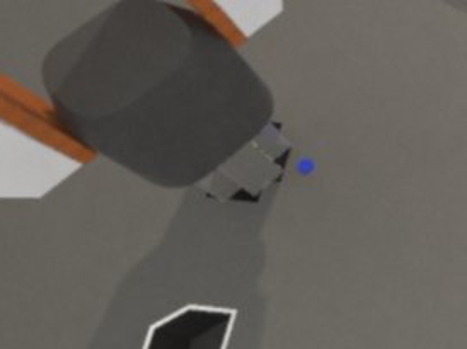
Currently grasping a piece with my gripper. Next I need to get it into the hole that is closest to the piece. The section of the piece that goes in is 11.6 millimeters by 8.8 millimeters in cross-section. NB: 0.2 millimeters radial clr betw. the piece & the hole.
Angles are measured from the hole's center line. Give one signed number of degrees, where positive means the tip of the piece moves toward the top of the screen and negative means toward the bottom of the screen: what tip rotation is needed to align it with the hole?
-2
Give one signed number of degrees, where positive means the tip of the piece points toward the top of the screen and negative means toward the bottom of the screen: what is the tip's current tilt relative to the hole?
2
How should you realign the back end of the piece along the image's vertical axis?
Tilt it up
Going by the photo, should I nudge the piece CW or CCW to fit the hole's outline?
Nudge it 35° CCW.
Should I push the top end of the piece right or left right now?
Left
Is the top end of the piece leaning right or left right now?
Right
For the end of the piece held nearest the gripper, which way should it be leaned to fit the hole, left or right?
left
